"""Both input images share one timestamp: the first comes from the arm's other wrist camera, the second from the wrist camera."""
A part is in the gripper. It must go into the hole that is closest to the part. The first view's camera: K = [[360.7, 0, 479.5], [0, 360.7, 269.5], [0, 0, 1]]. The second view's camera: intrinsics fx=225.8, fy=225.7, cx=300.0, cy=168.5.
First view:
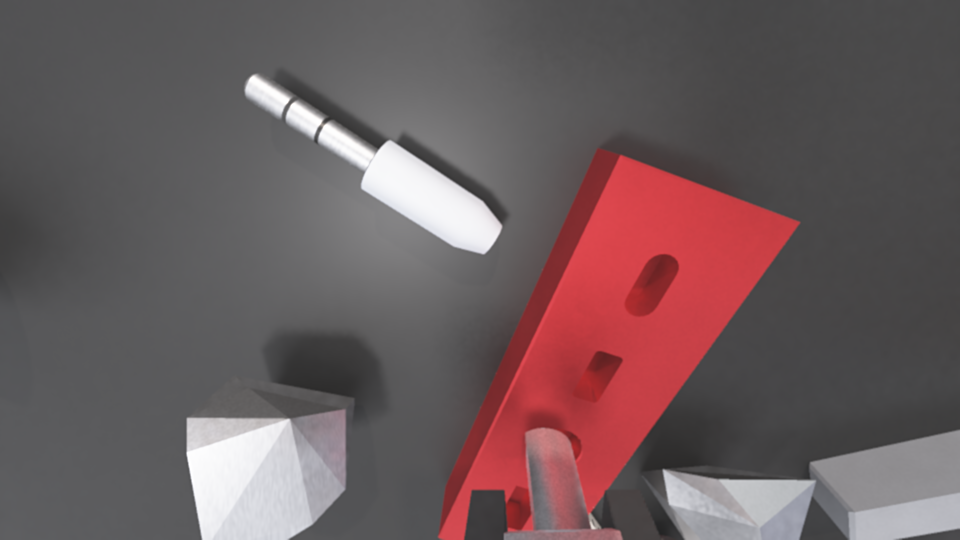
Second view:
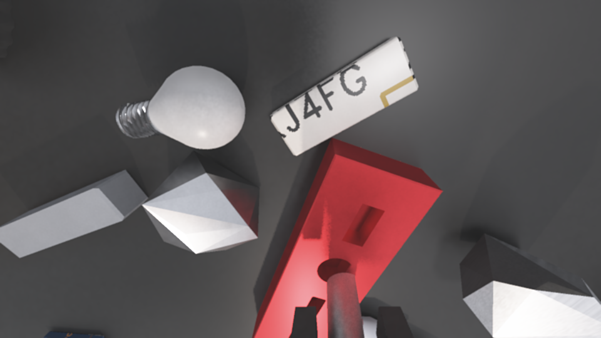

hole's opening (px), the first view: (553, 450)
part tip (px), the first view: (542, 448)
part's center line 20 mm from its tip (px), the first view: (554, 528)
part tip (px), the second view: (344, 284)
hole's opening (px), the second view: (335, 271)
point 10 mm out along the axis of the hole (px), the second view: (337, 293)
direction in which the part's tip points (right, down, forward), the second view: [0.08, -0.43, 0.90]
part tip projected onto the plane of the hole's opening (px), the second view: (343, 278)
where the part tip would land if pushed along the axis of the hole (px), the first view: (540, 439)
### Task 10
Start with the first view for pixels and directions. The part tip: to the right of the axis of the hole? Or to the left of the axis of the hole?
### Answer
left
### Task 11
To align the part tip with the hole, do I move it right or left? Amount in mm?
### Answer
right, 3.0 mm
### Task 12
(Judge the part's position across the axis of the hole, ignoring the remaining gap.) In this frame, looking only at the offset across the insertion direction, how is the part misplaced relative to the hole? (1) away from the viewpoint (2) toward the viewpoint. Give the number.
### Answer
2
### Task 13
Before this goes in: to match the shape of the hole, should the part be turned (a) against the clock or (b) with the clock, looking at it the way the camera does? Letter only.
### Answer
b
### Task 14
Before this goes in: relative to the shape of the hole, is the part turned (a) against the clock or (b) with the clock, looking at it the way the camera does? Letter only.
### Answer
a
